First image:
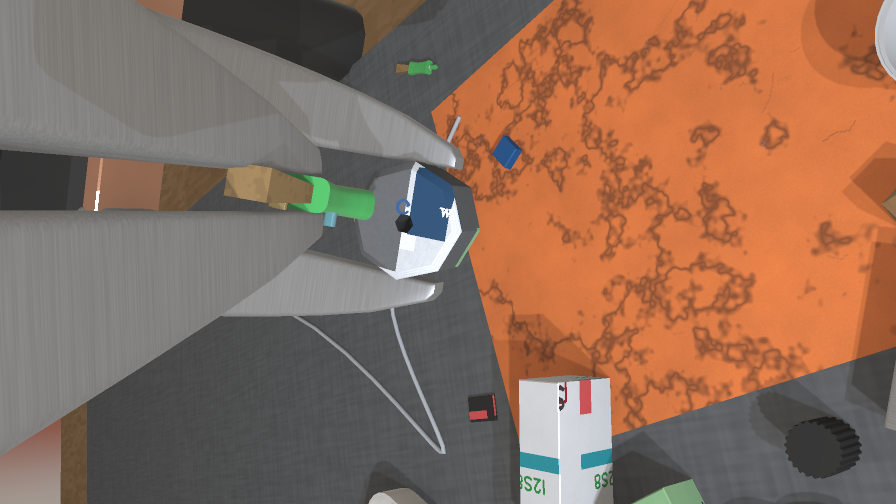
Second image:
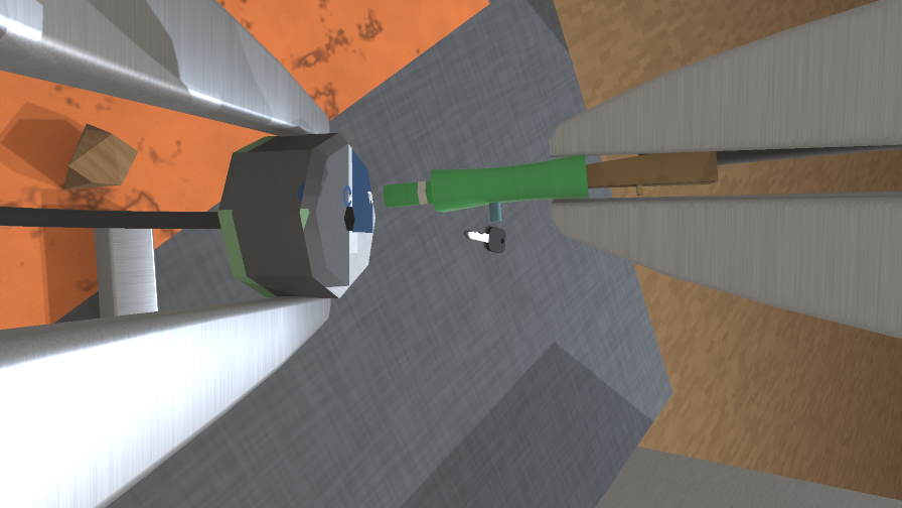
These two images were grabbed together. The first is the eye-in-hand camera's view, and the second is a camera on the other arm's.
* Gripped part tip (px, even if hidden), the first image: [365, 205]
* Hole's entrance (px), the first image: [404, 223]
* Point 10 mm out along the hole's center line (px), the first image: [385, 224]
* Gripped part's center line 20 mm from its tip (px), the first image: [327, 197]
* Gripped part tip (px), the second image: [386, 196]
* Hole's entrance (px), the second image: [349, 218]
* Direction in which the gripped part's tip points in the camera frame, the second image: [-0.98, 0.08, 0.18]
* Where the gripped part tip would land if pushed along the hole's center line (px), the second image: [334, 197]
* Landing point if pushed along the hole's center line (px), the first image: [382, 205]
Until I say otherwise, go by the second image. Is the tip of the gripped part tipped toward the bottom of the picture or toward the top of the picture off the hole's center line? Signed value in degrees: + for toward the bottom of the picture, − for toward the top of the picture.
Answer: 4
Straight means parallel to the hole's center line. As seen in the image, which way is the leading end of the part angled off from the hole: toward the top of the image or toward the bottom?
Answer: bottom
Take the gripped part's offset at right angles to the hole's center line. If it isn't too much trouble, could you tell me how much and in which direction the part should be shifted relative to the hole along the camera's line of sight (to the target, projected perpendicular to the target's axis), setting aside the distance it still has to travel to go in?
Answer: 6 mm away from the camera
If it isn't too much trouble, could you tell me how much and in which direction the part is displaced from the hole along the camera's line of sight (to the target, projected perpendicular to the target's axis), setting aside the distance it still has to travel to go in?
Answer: 6 mm toward the camera
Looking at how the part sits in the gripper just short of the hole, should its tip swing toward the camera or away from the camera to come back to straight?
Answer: Its tip should swing 5° away from the camera.
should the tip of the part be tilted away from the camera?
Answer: yes
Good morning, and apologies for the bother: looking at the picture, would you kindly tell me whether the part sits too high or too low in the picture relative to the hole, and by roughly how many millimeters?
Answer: Too high, by 3 mm
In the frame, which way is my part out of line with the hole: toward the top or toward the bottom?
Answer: top
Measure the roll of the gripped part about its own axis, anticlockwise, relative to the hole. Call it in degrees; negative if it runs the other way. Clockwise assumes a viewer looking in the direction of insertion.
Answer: 1
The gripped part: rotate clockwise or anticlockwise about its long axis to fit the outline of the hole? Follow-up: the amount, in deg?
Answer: 1° clockwise
